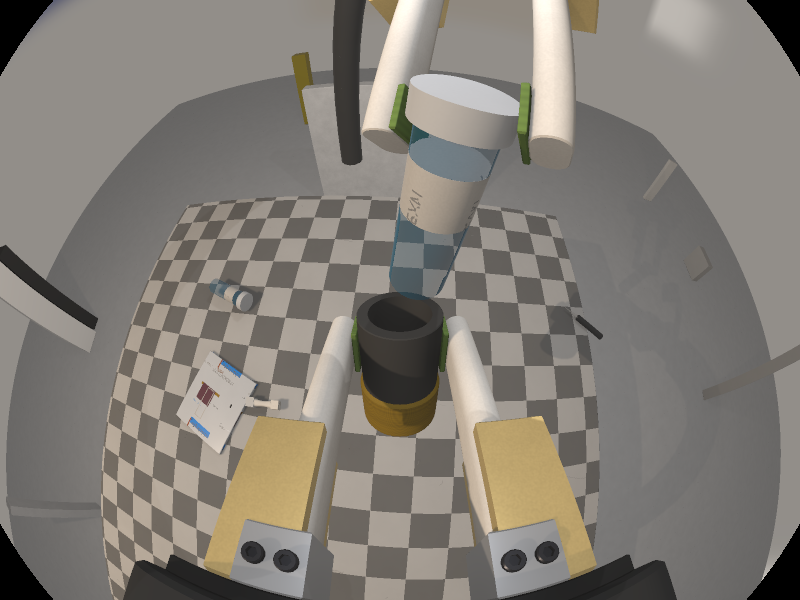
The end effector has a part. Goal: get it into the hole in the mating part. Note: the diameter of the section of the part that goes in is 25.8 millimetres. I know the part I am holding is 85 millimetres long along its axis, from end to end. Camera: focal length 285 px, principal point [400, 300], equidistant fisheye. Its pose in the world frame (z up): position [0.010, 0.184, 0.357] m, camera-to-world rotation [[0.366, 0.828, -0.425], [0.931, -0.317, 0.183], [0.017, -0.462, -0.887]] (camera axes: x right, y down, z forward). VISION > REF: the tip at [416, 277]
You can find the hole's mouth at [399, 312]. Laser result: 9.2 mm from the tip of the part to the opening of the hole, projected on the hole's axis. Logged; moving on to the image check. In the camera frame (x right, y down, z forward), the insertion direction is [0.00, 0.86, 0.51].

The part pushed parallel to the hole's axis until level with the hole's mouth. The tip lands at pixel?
[416, 294]
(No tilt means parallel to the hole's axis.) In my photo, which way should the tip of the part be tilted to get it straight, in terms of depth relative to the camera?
Toward the camera
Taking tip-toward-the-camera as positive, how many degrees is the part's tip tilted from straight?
-28 degrees
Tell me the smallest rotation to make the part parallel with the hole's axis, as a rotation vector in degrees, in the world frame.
[-5, -29, 3]
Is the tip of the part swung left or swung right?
It's swung left.
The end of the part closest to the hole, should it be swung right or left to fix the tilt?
It should be swung right.
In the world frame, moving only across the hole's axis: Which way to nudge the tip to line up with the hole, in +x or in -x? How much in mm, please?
9 mm +x
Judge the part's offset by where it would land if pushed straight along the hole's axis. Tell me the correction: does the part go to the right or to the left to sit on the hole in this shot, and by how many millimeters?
To the left, 7 millimeters
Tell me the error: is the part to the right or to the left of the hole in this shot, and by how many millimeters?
To the right, 7 millimeters
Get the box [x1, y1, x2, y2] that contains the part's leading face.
[391, 257, 441, 298]
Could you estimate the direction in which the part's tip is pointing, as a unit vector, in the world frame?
[0.02, -0.12, -0.99]
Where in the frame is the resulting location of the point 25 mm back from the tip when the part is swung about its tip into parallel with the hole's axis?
[418, 224]
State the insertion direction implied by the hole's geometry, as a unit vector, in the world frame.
[0.50, -0.18, -0.85]
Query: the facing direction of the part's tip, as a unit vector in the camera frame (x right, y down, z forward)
[-0.12, 0.51, 0.85]
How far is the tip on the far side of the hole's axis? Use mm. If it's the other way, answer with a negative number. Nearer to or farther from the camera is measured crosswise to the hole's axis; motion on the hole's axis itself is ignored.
16
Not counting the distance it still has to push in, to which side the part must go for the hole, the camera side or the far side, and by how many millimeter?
To the camera side, 16 mm.
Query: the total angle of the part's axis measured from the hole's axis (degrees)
29
